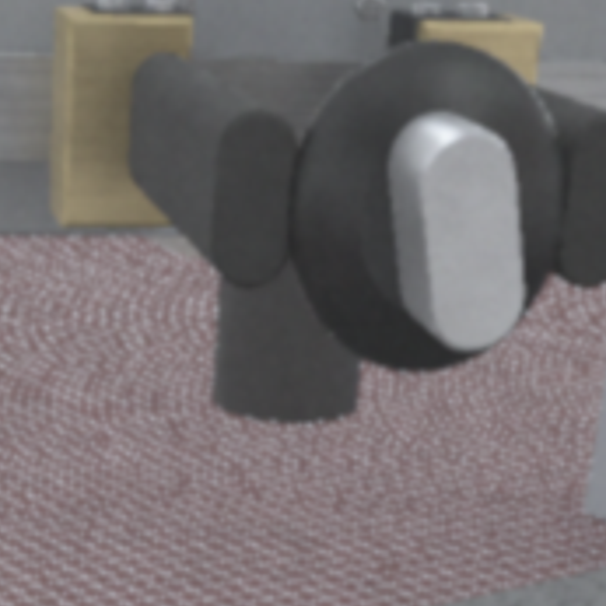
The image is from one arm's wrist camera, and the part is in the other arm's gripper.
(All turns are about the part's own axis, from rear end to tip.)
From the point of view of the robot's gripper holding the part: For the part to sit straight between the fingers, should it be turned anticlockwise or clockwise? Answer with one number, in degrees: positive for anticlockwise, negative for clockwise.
+12.4
